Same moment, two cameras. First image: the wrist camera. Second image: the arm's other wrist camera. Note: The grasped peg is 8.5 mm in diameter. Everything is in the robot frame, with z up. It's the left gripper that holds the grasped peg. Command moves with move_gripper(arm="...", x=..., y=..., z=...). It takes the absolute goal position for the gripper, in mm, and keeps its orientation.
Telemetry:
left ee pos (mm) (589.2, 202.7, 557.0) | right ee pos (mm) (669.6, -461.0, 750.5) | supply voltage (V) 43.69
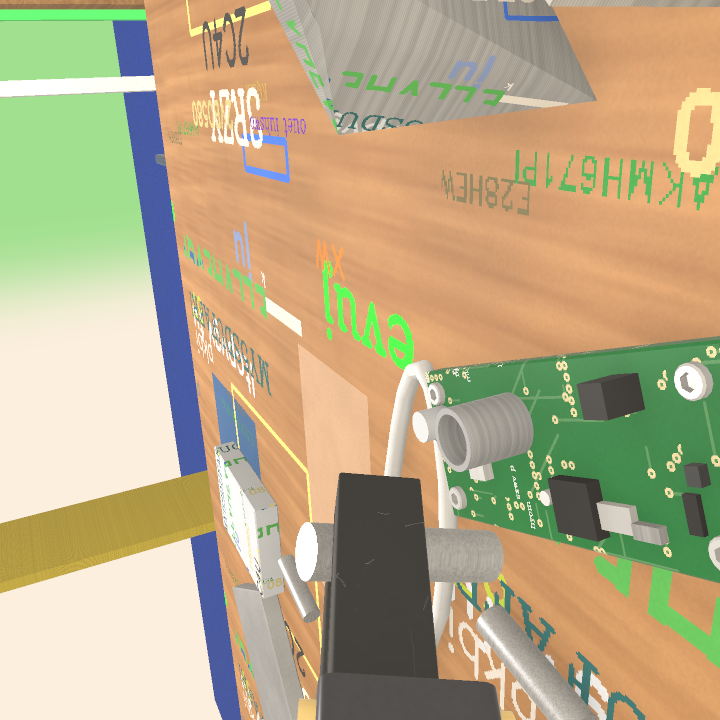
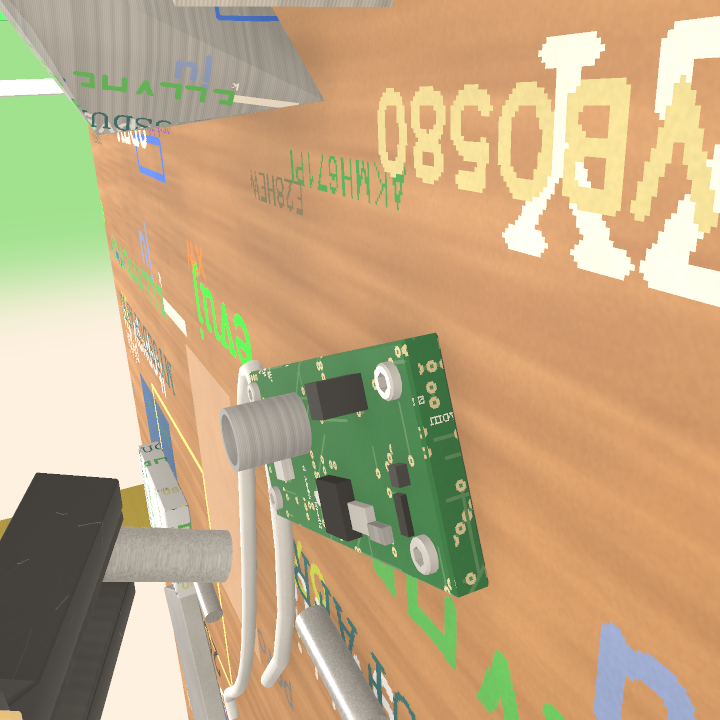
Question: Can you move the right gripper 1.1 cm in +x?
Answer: move_gripper(arm="right", x=680.6, y=-461.0, z=750.5)
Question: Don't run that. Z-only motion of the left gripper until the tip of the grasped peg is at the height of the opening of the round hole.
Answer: move_gripper(arm="left", x=589.2, y=202.7, z=548.0)
